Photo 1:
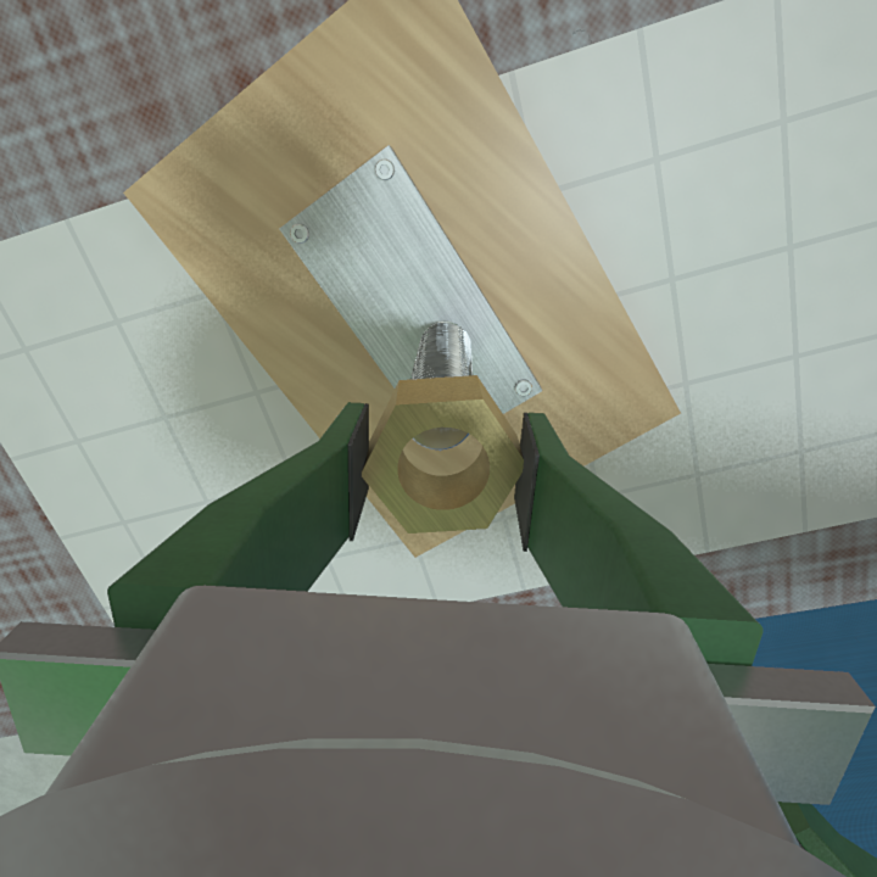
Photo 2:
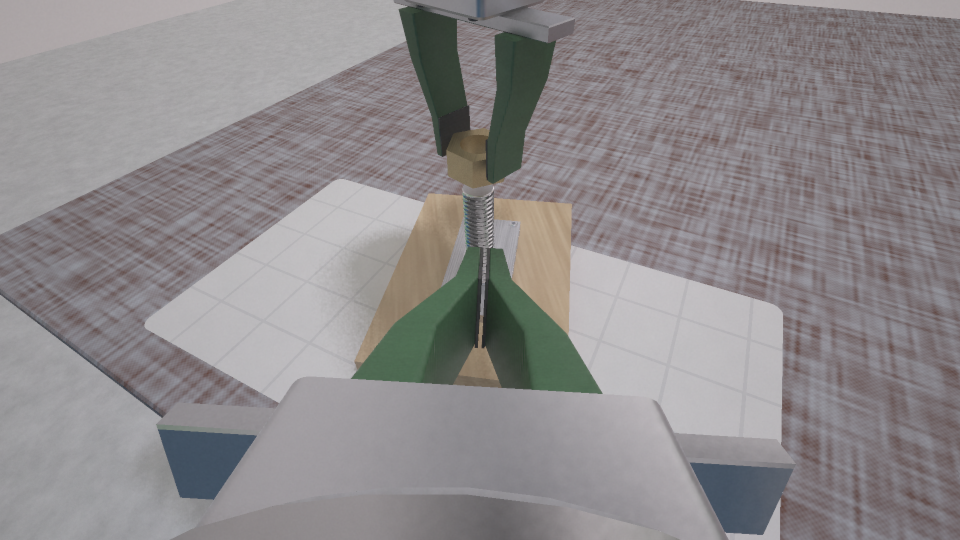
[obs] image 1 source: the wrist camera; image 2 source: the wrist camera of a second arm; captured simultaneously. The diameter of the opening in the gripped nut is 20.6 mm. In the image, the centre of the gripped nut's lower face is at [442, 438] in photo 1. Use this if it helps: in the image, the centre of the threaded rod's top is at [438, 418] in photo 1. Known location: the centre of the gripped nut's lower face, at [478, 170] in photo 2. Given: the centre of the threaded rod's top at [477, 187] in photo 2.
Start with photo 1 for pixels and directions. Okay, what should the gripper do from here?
Tilt the gripped nut's rear end 3 degrees left, pivoting on its leading end. Shift the gripped nut 1.4 mm left. Then push it straight on.
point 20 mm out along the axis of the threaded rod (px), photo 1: [435, 449]
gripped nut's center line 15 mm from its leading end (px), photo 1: [443, 465]
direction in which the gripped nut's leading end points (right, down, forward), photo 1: [-0.01, -0.40, 0.92]
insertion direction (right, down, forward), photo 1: [0.03, -0.40, 0.92]
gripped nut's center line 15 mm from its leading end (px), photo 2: [478, 147]
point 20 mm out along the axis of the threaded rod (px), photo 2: [476, 157]
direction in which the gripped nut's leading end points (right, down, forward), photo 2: [-0.01, 0.69, 0.72]
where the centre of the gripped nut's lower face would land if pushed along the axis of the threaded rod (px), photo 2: [478, 188]
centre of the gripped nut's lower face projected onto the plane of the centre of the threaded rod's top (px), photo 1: [443, 420]

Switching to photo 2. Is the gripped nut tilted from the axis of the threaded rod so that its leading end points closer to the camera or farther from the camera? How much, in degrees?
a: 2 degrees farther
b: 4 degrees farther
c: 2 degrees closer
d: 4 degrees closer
a

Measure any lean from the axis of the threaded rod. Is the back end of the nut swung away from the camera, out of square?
No
